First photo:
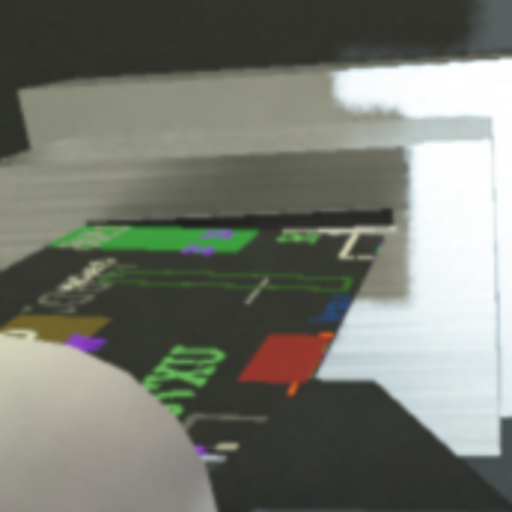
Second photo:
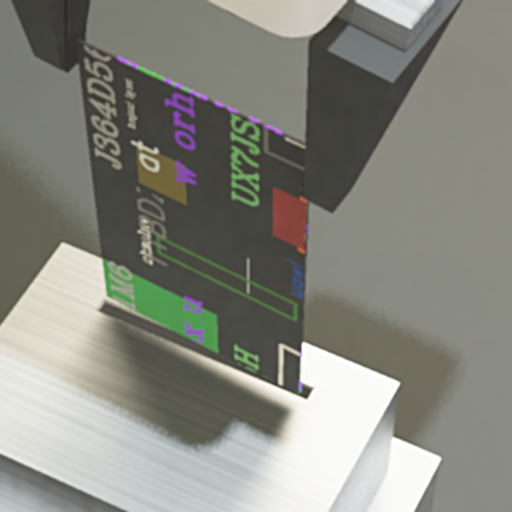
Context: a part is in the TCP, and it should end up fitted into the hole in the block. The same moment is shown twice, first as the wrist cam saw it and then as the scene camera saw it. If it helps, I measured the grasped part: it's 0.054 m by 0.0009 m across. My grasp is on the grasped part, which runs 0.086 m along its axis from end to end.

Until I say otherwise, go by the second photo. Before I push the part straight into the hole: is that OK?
No. Twist the part 4 deg counterclockwise, as seen from its rear end. Then push it straight in.
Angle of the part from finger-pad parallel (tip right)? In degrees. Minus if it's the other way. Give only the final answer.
+4
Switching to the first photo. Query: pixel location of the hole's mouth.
(236, 225)
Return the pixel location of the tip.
(233, 232)
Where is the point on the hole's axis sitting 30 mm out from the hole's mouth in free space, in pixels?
(183, 269)
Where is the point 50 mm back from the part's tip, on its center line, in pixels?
(129, 321)
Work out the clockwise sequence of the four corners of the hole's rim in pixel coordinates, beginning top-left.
(84, 222), (392, 209), (393, 227), (88, 240)
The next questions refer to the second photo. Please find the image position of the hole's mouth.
(203, 348)
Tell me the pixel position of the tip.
(201, 343)
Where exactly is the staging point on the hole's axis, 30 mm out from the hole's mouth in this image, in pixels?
(199, 271)
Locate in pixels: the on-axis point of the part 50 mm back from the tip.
(196, 209)
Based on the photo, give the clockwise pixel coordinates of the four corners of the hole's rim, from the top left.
(104, 300), (312, 388), (306, 398), (98, 309)
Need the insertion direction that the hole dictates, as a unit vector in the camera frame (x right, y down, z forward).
[-0.01, 0.58, 0.82]
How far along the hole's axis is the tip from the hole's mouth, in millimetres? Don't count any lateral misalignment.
2.8 mm
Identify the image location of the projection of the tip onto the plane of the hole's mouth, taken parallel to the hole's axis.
(202, 350)
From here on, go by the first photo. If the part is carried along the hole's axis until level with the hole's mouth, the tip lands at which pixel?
(237, 228)
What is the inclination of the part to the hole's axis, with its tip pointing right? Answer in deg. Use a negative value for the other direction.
0
